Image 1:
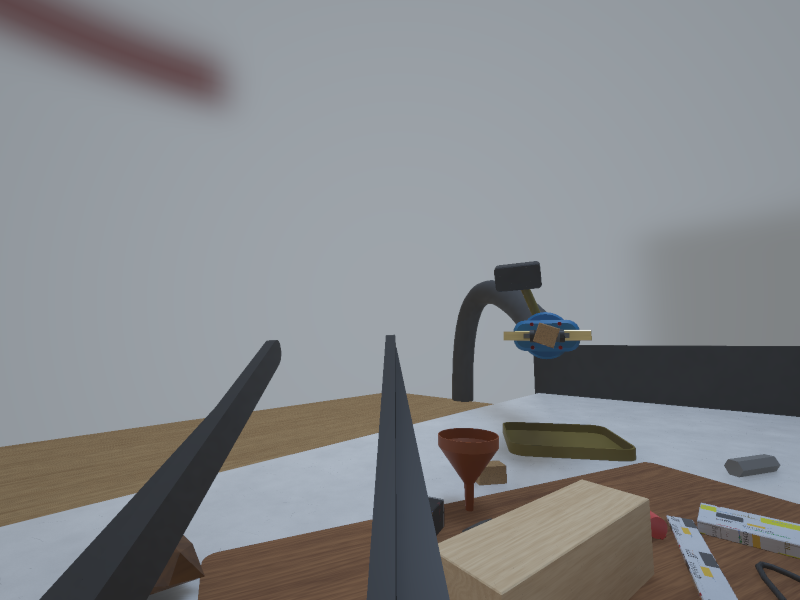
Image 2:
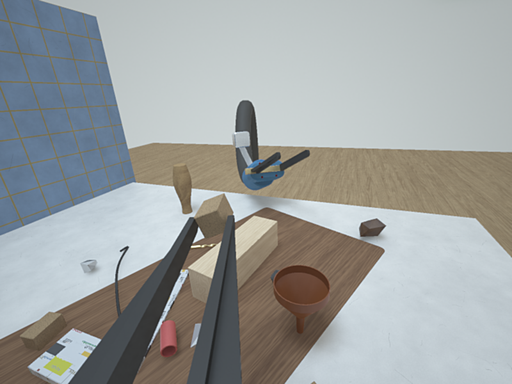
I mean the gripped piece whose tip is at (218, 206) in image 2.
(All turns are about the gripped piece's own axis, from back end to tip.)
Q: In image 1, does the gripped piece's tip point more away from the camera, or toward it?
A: toward

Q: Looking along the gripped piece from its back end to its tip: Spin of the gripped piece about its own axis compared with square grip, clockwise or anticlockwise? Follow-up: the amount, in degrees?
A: 20° anticlockwise

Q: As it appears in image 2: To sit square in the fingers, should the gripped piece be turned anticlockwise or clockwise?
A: clockwise

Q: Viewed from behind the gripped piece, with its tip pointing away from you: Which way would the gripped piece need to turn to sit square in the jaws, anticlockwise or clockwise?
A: clockwise

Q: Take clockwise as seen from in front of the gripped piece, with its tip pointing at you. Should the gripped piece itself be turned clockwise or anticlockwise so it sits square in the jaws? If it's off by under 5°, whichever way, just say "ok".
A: anticlockwise
